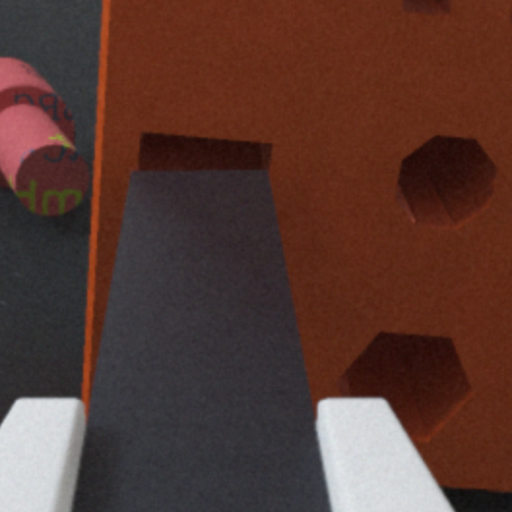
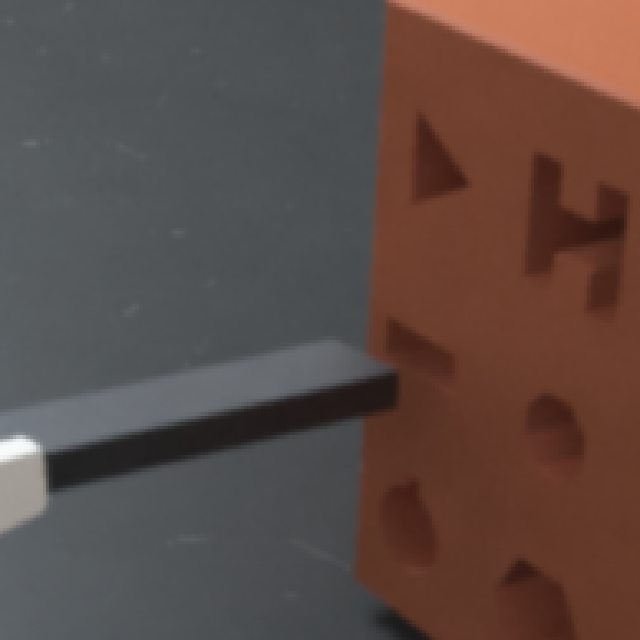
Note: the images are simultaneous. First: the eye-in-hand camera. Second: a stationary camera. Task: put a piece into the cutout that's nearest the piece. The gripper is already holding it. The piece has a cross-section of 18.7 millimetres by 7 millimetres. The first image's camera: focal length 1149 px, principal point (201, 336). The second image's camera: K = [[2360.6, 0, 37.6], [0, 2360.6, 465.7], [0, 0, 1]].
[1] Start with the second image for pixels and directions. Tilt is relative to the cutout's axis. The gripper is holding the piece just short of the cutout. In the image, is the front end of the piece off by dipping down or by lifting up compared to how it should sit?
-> down
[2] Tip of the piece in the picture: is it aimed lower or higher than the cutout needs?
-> lower
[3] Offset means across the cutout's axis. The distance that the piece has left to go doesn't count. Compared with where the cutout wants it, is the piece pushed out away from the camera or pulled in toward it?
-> Pushed out
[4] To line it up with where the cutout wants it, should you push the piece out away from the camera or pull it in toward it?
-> Pull in
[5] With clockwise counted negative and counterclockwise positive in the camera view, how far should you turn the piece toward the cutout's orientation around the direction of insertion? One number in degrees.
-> -5°
